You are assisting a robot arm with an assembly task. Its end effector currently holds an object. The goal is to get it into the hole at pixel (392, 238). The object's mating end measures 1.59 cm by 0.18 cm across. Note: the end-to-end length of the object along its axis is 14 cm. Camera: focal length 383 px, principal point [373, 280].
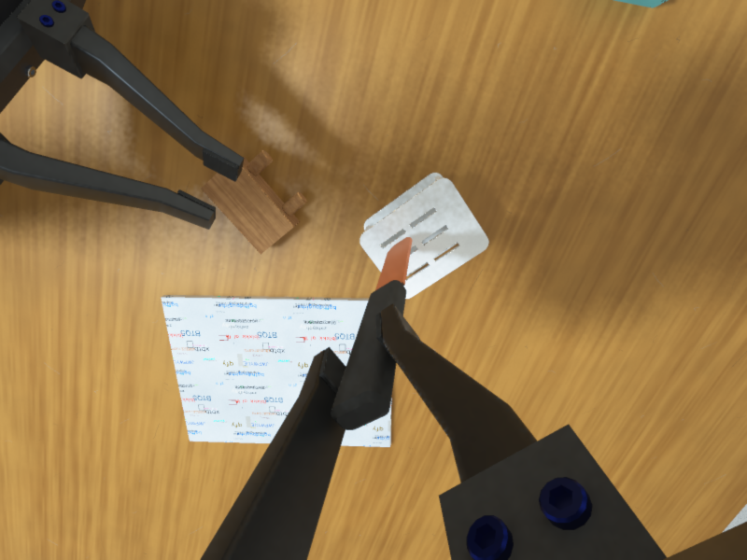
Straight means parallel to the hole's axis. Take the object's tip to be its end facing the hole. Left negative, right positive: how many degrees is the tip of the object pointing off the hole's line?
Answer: 6°
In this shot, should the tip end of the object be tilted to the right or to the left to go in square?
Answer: It should be tilted to the left.
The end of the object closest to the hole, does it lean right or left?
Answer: It leans right.
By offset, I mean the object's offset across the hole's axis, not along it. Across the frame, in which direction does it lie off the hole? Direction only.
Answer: right
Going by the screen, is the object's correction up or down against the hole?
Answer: The correction is up on the screen.
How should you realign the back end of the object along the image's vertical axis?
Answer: Tilt it up
